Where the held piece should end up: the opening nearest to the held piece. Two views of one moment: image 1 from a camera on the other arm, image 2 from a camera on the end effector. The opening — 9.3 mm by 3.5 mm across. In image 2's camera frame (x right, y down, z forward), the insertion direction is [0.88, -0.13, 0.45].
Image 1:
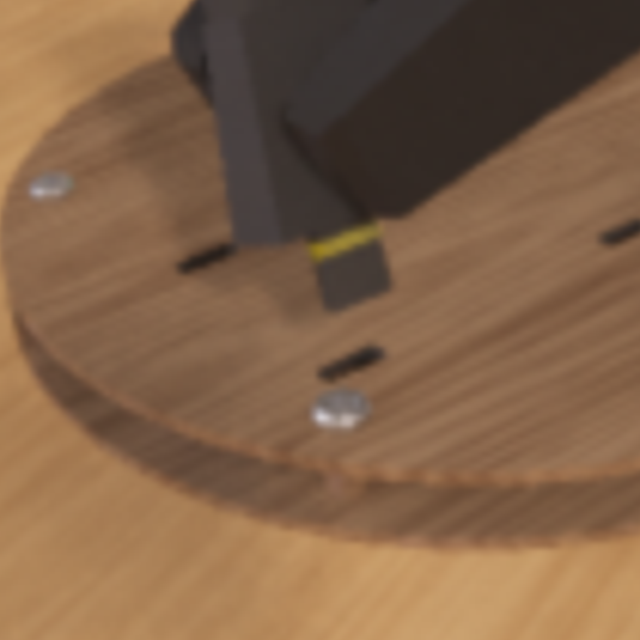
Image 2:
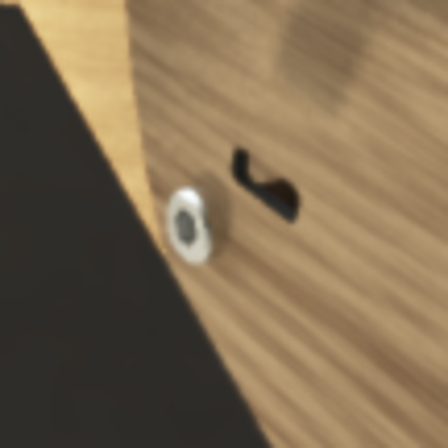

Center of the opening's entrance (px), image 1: (352, 363)
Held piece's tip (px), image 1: (360, 300)
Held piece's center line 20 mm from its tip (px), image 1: (314, 125)
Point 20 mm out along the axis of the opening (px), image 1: (345, 216)
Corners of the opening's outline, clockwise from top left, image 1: (311, 372), (373, 342), (392, 355), (329, 385)
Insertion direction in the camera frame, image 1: [-0.01, 0.82, 0.57]
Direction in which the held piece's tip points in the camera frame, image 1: [0.23, 0.94, 0.27]
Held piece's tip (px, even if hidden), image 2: (116, 255)
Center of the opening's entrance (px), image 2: (264, 184)
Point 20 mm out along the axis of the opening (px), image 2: (61, 227)
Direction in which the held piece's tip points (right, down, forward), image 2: [0.78, 0.23, 0.59]
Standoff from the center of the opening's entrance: 13 mm
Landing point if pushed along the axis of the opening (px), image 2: (239, 227)
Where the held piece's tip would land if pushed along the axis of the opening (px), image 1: (364, 392)
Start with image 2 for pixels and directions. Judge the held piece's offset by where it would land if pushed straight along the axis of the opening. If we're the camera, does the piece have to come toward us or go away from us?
toward us
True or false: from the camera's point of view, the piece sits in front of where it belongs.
False
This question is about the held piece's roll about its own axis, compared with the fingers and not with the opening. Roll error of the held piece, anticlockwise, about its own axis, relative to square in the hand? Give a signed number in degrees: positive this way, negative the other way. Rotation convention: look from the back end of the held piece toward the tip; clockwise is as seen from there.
1.1
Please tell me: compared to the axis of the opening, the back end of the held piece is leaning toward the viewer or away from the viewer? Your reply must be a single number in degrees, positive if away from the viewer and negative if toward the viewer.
-14.9
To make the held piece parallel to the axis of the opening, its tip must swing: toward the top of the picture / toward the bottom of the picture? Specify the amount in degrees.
18.0° up
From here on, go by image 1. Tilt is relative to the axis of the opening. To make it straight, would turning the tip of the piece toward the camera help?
No
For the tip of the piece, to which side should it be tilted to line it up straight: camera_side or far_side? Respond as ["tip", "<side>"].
["tip", "far_side"]
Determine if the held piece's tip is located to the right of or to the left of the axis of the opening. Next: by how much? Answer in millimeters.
1 mm right
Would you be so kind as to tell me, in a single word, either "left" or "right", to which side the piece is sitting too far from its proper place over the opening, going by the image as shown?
right
